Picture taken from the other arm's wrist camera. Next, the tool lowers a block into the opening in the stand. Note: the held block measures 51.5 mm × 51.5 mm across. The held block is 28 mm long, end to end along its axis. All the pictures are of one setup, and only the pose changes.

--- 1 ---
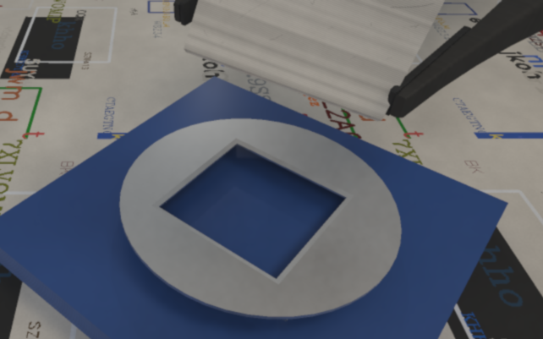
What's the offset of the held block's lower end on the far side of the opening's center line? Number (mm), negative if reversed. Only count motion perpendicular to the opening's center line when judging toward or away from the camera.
-3.7

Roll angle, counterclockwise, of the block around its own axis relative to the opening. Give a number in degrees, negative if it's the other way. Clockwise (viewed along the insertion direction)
23.5

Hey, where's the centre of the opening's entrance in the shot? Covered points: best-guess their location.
[254, 200]

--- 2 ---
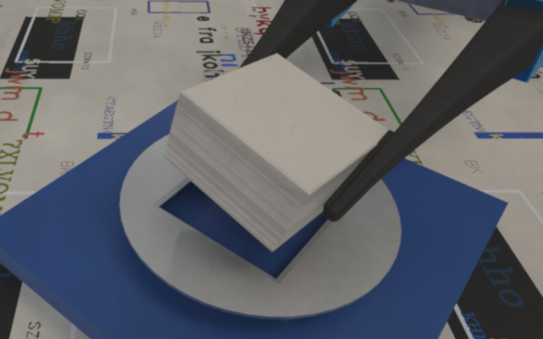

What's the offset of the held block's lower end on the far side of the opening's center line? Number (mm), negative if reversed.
0.0

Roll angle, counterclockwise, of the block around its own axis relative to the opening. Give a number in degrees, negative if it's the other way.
-5.4

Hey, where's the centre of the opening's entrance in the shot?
[254, 200]

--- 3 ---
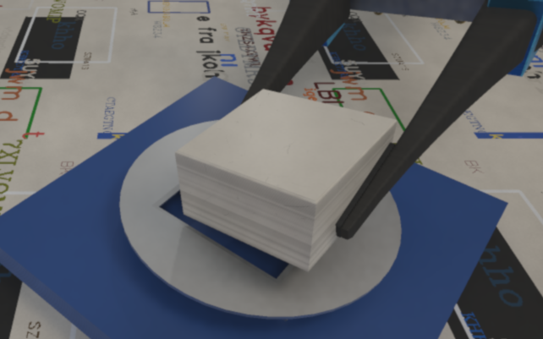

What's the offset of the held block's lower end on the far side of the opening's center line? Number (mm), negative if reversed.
-5.1

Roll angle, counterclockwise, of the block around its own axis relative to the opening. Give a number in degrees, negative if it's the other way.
-1.5

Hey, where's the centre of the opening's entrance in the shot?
[254, 200]

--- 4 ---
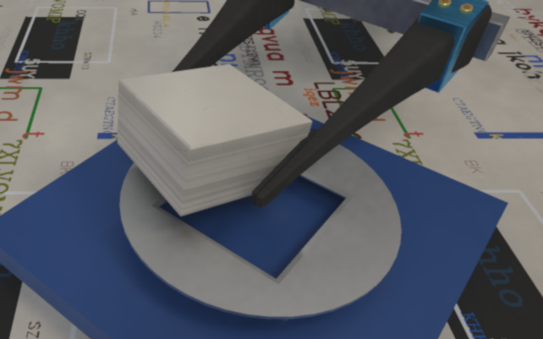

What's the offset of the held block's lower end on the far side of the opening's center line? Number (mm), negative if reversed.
12.5

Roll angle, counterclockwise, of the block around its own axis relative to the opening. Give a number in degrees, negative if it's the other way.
-20.2

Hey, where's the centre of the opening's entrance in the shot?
[254, 200]

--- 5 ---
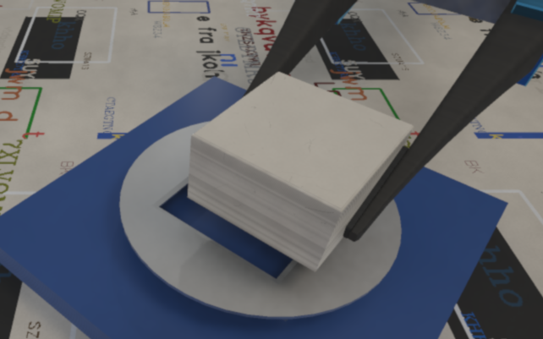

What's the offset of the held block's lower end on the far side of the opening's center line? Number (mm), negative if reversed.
-3.6

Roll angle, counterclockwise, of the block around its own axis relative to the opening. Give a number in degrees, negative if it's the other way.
0.0

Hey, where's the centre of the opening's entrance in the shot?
[254, 200]

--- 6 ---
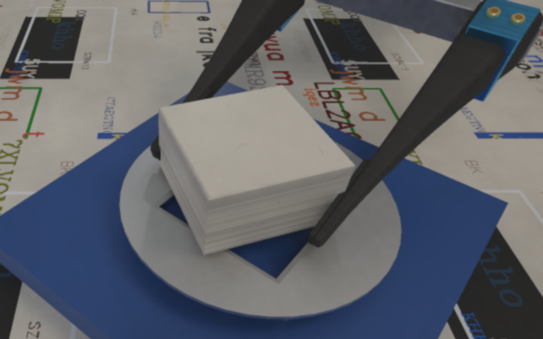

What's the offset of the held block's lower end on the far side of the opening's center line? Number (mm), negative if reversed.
2.6

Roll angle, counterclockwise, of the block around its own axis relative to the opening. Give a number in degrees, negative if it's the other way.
-31.5

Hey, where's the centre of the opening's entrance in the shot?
[254, 200]

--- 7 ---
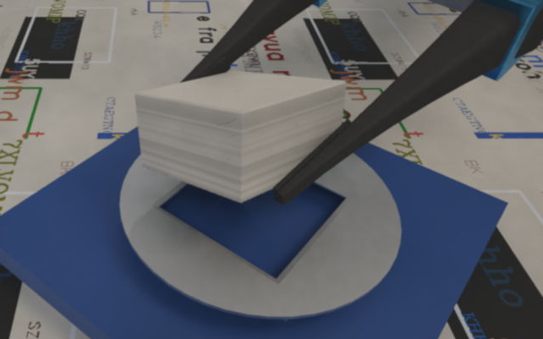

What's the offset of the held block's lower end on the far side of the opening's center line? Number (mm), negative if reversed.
3.8

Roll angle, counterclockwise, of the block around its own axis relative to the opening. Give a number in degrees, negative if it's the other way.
-9.8

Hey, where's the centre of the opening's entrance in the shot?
[254, 200]

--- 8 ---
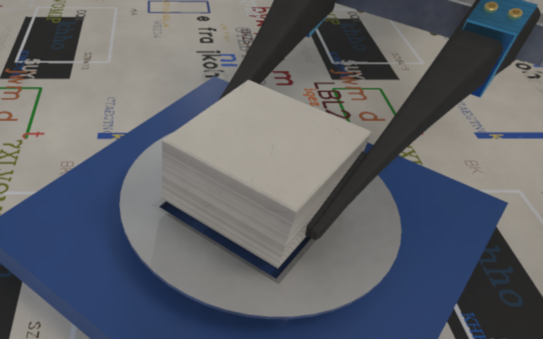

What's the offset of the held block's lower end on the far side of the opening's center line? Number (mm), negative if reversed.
0.0

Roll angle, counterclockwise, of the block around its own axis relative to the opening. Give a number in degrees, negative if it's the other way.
0.0

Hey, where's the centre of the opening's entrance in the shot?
[254, 200]
